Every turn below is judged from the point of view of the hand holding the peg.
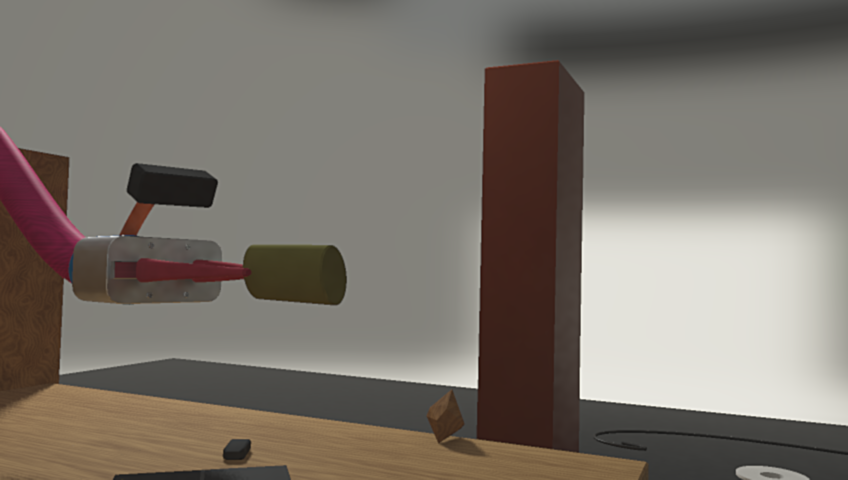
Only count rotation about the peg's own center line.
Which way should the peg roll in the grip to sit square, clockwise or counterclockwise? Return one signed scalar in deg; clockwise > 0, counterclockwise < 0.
-13
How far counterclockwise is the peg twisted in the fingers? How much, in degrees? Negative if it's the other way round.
-13
